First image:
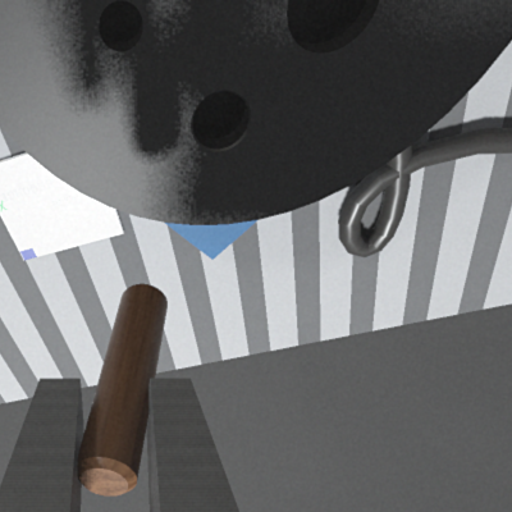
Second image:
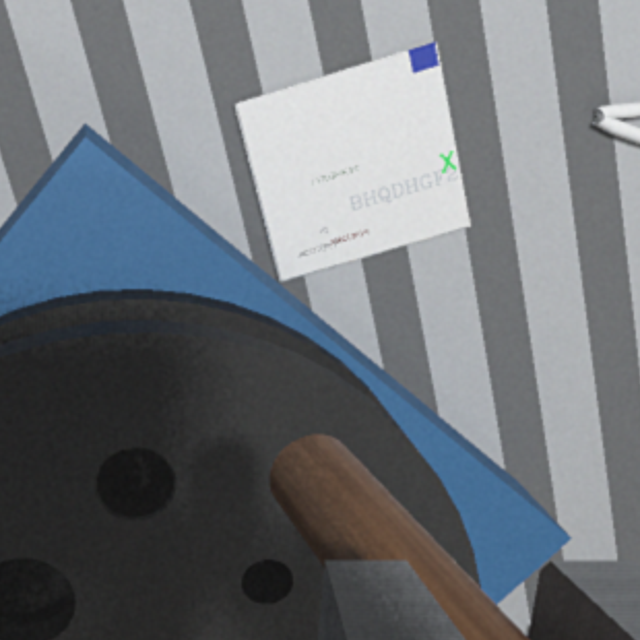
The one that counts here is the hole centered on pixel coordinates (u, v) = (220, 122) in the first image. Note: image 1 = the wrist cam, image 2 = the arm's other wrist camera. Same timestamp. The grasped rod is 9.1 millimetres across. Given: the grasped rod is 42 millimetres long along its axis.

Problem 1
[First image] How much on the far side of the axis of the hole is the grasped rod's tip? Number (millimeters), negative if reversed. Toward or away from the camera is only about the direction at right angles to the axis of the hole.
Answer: 15.9

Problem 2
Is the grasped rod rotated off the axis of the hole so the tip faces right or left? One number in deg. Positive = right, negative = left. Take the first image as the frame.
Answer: 9

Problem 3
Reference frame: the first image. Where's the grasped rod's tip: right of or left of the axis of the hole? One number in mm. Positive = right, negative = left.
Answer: -20.1

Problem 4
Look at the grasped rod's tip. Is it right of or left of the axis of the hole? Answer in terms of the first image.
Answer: Left

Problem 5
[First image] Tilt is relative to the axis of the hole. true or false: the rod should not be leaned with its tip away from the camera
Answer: true

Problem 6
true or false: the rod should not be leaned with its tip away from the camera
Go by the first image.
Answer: true
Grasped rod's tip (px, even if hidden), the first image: (144, 299)
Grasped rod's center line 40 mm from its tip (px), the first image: (106, 472)
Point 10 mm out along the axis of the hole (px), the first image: (227, 144)
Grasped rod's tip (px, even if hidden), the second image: (306, 468)
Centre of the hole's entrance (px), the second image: (135, 484)
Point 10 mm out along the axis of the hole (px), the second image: (139, 521)
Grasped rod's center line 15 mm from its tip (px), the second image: (376, 552)
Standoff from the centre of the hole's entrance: 31.9 mm
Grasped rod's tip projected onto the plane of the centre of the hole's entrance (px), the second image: (250, 356)
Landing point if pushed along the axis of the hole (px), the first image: (139, 211)

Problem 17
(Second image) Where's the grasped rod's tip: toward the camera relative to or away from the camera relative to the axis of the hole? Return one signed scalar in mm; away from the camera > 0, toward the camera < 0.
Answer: -15.0
